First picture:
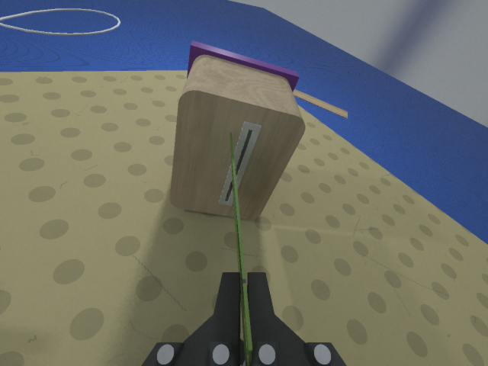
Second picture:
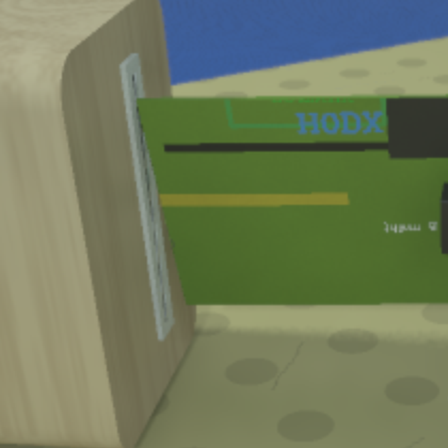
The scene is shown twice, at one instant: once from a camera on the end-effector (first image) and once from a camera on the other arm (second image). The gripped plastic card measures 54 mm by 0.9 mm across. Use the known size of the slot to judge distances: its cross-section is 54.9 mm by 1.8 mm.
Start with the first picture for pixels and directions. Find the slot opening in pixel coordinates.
[236, 171]
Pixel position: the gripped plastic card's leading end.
[232, 174]
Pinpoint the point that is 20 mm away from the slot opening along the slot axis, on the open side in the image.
[236, 197]
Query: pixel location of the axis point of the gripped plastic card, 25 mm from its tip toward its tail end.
[235, 209]
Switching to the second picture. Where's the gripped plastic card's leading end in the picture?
[163, 209]
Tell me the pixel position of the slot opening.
[151, 204]
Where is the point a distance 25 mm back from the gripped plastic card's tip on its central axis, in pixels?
[280, 209]
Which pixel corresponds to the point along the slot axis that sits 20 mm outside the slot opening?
[243, 208]
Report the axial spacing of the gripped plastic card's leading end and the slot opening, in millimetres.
3.2
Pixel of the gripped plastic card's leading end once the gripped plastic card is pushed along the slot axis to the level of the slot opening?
[148, 209]
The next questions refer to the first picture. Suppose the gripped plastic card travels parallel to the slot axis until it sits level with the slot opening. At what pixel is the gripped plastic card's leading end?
[232, 170]
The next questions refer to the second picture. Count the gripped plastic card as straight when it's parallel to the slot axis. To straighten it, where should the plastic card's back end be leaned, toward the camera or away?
It should be leaned toward the camera.
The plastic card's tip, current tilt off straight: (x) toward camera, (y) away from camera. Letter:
x
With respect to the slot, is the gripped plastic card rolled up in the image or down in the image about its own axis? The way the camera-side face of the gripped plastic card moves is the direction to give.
down
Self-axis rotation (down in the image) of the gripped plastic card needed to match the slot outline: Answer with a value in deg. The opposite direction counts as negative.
-16
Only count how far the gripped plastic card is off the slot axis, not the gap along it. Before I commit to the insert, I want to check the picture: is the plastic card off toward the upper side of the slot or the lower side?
It's off toward the lower side in the picture.
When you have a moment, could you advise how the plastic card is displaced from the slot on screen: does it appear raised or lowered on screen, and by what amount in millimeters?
Lowered, 1.0 mm
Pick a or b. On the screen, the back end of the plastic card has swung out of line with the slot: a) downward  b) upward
b
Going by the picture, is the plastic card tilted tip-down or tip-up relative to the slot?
tip-down
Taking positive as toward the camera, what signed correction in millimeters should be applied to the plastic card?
-2.2 mm
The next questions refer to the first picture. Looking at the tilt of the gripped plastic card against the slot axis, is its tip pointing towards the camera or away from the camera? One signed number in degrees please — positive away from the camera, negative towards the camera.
0
